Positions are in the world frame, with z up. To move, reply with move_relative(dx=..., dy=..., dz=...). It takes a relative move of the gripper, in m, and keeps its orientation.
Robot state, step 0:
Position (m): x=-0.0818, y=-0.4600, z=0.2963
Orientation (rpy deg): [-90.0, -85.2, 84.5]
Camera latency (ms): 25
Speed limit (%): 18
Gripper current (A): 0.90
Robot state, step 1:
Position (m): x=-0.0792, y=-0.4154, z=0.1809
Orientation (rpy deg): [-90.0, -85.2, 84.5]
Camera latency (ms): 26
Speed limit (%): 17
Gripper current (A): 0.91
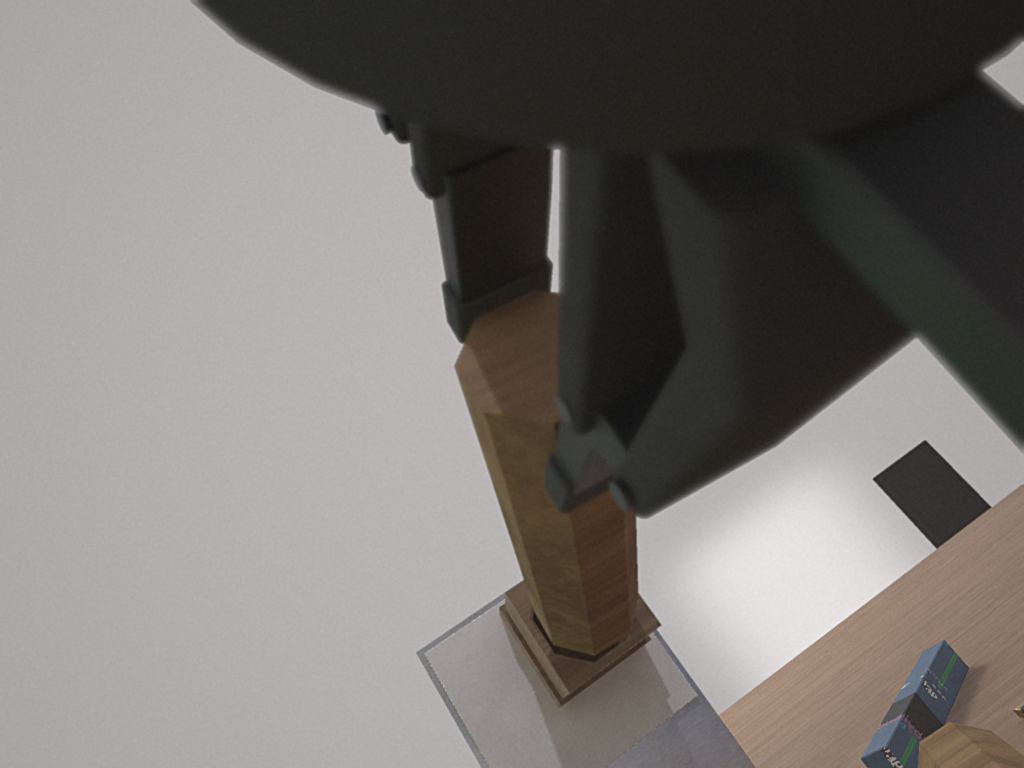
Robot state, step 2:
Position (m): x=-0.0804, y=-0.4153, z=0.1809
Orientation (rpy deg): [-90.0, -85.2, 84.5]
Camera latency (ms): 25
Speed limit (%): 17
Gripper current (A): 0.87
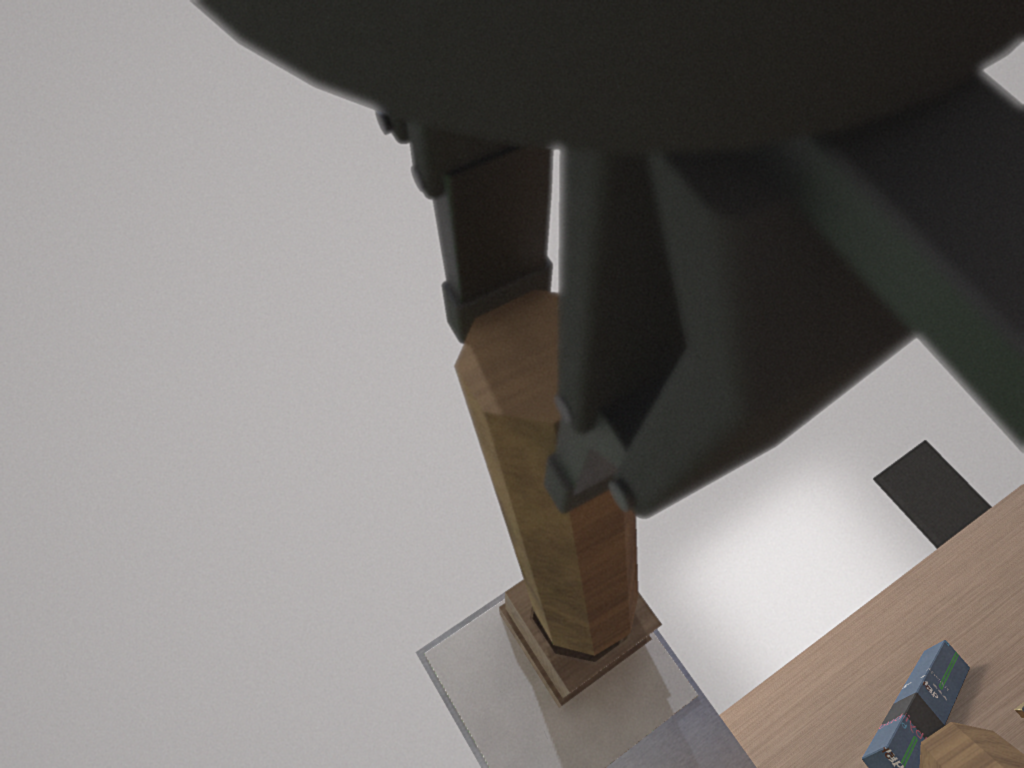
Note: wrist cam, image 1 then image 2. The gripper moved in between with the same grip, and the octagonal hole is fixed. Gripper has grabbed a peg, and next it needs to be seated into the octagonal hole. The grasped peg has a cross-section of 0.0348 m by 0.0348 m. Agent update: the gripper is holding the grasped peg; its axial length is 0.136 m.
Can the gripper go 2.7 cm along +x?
move_relative(dx=0.0270, dy=0.0000, dz=0.0000)
